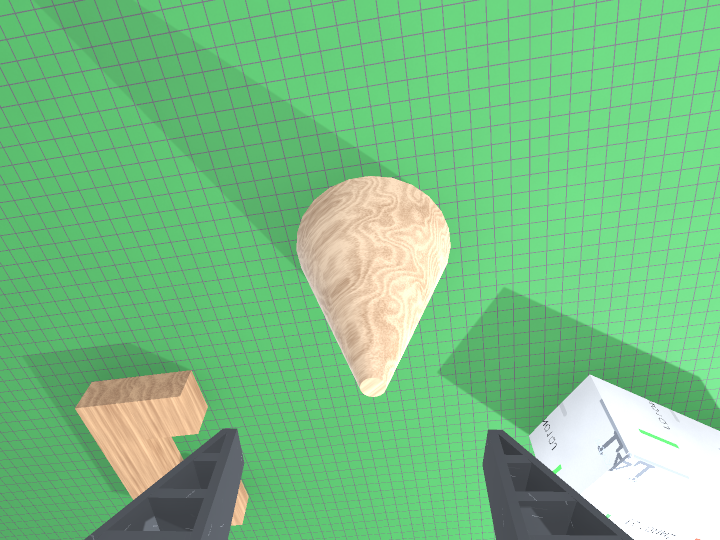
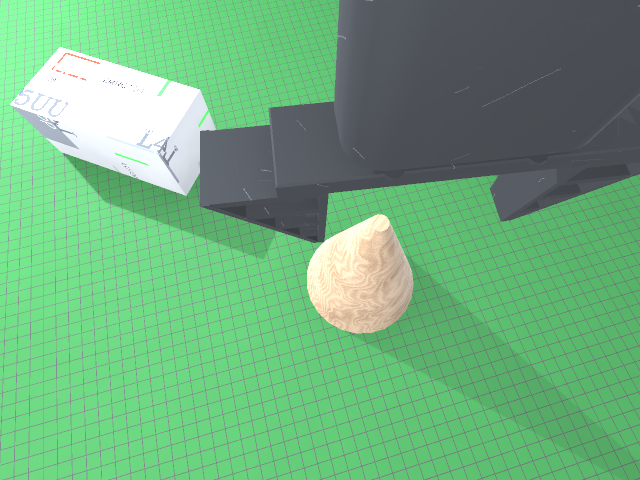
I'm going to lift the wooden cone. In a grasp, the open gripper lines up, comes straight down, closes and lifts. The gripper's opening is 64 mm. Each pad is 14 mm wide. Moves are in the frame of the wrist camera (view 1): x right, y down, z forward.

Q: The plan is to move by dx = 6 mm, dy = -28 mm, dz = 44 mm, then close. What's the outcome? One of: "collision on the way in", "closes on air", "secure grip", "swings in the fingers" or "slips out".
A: slips out
